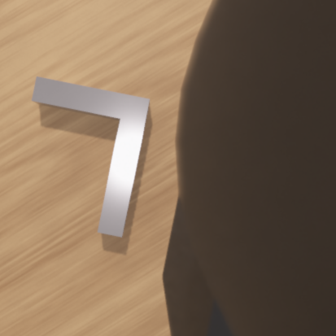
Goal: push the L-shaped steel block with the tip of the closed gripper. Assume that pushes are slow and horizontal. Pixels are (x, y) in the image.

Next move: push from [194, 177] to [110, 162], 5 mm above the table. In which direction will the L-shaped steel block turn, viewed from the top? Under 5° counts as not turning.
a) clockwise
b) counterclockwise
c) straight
a
